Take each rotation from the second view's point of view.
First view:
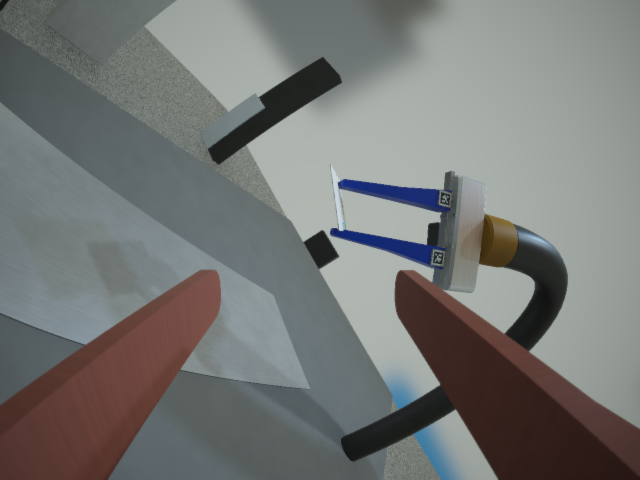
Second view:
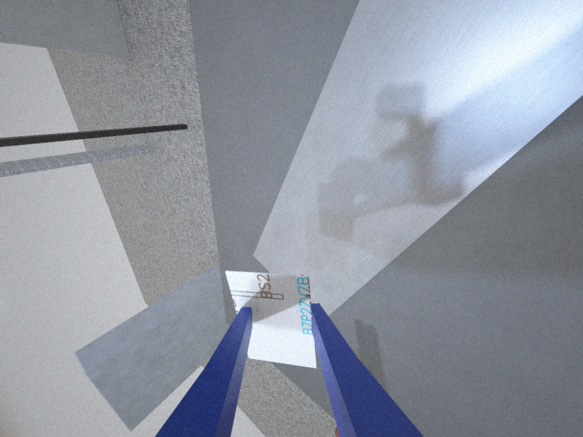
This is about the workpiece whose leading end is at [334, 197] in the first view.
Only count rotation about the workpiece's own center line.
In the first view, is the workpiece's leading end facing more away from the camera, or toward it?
toward

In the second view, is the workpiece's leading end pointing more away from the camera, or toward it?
away

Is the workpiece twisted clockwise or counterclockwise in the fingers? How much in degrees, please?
clockwise, 16°
